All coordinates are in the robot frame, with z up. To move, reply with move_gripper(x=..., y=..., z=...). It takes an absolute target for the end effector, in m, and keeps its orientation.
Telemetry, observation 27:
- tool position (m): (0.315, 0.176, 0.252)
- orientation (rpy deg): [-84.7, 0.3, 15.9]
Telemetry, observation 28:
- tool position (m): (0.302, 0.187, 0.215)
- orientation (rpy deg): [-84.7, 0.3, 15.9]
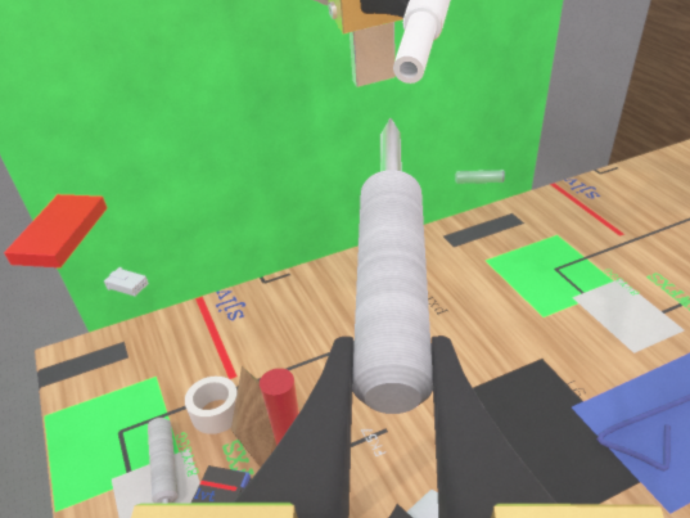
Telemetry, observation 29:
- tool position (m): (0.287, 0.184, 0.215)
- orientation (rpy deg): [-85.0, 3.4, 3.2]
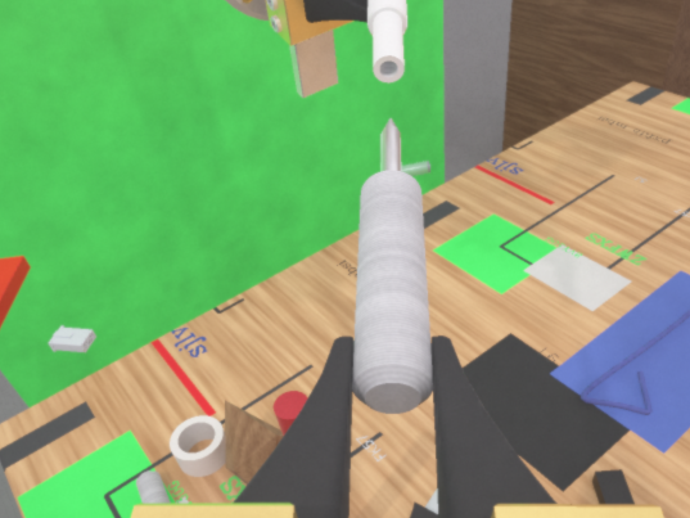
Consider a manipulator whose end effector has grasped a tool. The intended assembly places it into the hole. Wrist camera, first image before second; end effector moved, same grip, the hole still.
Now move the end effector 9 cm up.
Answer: move_gripper(x=0.287, y=0.184, z=0.305)

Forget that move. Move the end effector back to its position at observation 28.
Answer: move_gripper(x=0.302, y=0.187, z=0.215)
